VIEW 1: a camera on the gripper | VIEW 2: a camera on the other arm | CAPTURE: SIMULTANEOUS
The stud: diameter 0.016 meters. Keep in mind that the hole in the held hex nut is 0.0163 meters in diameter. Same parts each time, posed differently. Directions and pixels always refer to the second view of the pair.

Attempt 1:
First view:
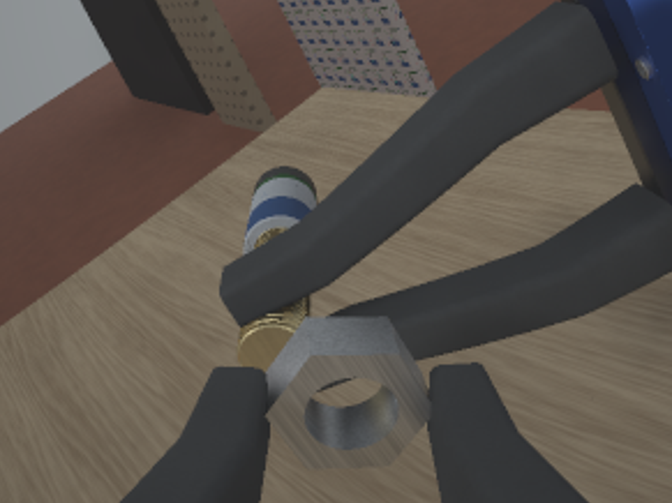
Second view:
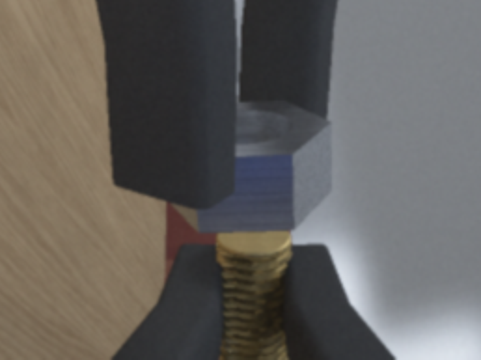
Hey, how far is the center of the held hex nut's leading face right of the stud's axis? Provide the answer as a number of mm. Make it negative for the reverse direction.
-1.2

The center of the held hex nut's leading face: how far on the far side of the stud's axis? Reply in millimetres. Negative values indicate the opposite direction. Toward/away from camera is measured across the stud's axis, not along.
-14.8
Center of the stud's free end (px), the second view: (253, 235)
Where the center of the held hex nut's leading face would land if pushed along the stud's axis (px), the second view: (247, 273)

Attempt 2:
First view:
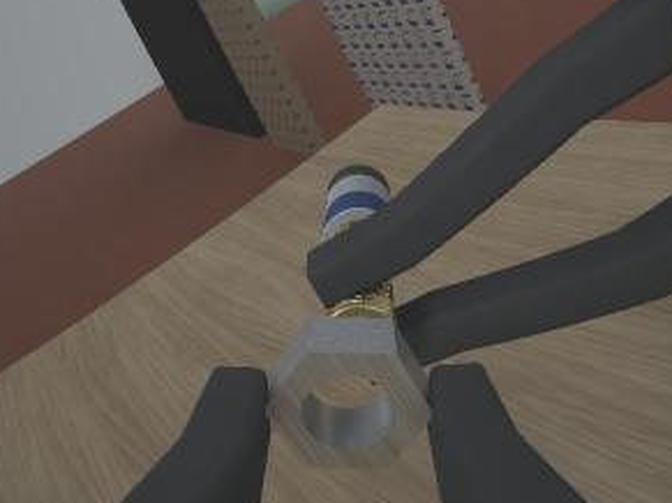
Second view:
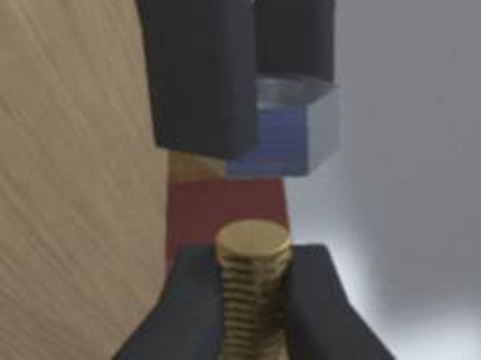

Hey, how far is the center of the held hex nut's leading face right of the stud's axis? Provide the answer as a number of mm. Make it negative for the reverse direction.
2.4

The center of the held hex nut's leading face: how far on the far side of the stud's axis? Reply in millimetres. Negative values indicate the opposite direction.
1.3
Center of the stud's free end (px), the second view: (253, 235)
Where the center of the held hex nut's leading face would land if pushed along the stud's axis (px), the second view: (265, 232)

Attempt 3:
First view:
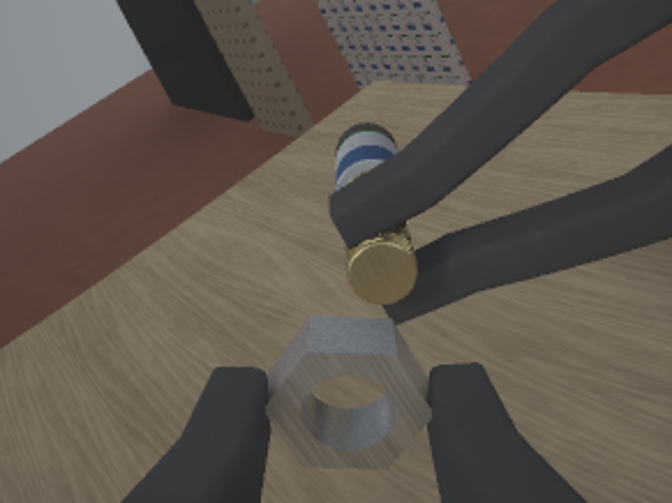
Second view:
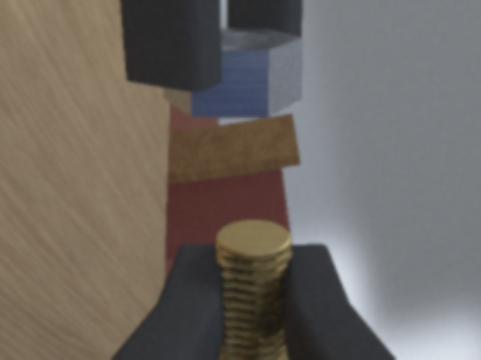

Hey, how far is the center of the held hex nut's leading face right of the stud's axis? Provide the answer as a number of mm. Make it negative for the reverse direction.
-4.3

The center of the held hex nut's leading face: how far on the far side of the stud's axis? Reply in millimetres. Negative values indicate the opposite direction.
11.1
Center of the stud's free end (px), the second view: (253, 235)
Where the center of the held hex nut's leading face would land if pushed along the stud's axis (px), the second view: (233, 212)

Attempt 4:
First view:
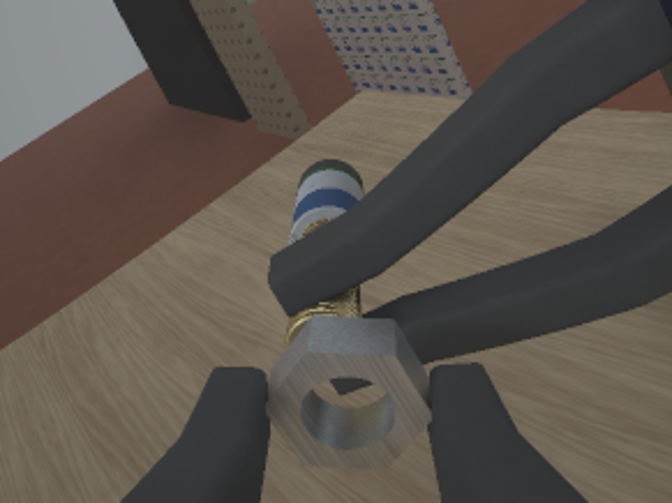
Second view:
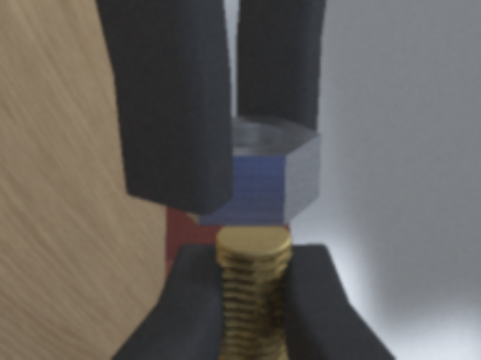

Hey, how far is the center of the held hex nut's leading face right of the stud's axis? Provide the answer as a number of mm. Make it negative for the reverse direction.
-2.2

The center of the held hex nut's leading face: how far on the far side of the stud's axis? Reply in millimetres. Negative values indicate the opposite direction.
-4.7
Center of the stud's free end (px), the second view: (253, 235)
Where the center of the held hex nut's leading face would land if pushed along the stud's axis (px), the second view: (242, 246)

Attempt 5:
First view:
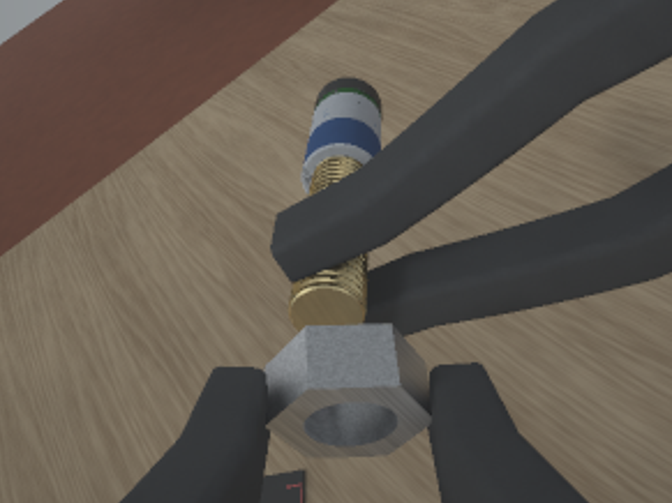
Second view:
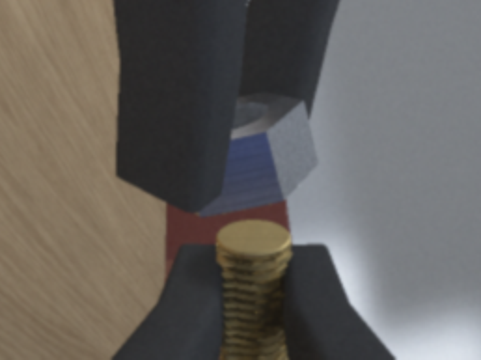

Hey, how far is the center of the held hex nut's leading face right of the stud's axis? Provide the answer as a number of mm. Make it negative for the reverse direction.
-2.0

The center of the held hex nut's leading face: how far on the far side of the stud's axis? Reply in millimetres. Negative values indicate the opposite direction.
-4.0
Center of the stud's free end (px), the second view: (253, 235)
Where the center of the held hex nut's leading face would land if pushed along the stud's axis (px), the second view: (243, 245)
